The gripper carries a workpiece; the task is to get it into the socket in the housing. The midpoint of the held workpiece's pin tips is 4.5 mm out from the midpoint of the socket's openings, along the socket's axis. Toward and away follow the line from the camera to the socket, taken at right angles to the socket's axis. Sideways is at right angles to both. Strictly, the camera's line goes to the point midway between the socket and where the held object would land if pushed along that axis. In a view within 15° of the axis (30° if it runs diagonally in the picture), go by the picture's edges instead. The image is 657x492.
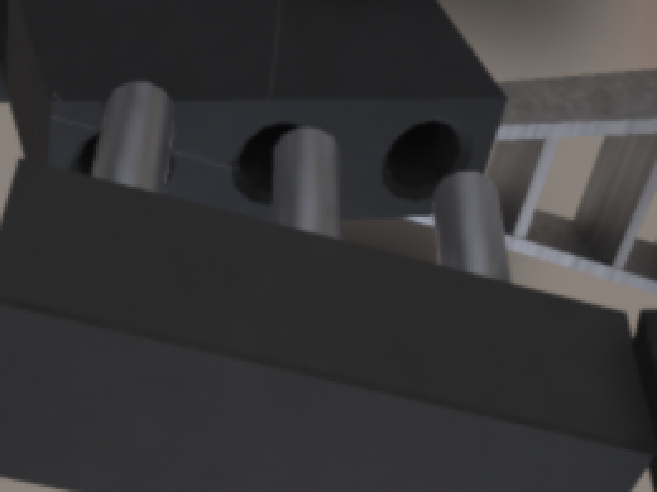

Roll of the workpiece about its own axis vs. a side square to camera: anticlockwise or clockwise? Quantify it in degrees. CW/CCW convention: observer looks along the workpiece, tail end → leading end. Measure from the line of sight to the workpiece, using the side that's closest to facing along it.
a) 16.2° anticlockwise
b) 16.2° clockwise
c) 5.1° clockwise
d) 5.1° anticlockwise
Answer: b
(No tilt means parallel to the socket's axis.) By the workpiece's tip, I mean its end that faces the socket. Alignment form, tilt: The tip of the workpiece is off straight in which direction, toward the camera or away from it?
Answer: The tip is off straight by 9.2° away from the camera.
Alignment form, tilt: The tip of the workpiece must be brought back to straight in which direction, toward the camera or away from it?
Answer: The tip must be brought back 9.2° toward the camera.
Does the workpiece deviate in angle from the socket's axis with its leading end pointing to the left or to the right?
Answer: right
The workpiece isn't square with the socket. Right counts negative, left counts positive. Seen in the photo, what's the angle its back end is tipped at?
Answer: 15.2°
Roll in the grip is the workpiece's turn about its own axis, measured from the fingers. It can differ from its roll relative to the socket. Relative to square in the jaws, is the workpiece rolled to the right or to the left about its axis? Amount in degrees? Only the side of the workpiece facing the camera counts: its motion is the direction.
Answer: right, 16.2°
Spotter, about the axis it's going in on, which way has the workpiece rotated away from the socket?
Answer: Clockwise
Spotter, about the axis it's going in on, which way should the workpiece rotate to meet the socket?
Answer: Counterclockwise
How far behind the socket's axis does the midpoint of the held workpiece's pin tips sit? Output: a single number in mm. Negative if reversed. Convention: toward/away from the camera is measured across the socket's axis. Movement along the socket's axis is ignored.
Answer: -3.0
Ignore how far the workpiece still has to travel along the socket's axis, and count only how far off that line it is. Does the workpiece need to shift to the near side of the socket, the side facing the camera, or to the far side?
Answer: far
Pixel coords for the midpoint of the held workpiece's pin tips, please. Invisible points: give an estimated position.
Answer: (307, 156)
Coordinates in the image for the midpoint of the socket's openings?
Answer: (281, 163)
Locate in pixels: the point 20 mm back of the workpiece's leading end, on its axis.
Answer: (304, 339)
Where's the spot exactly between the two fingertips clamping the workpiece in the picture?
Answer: (304, 333)
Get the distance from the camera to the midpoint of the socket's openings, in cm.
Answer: 10.3 cm
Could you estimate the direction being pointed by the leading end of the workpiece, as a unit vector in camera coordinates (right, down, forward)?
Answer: [0.01, -0.71, 0.70]
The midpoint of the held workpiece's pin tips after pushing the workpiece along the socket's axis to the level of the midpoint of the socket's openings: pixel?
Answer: (289, 121)
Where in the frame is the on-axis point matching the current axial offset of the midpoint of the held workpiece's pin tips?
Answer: (298, 198)
